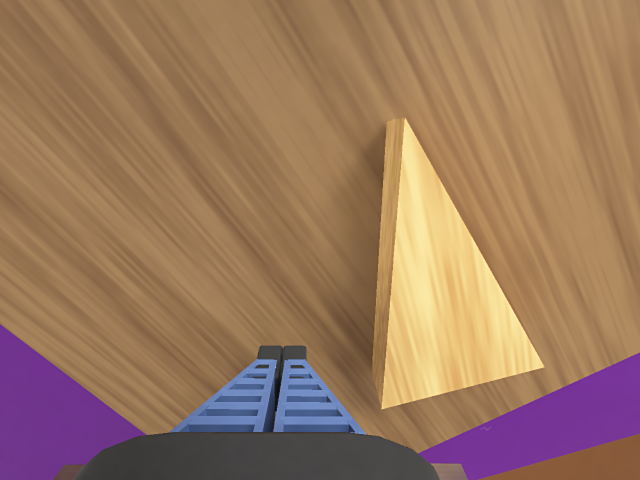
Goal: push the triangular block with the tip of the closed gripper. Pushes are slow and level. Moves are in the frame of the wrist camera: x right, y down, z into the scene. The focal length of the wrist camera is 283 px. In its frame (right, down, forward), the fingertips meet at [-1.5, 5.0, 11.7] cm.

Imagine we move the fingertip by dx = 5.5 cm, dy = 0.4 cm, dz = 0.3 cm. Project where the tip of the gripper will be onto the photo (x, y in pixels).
[413, 367]

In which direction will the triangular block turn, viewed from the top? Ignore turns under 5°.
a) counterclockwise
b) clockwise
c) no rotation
a
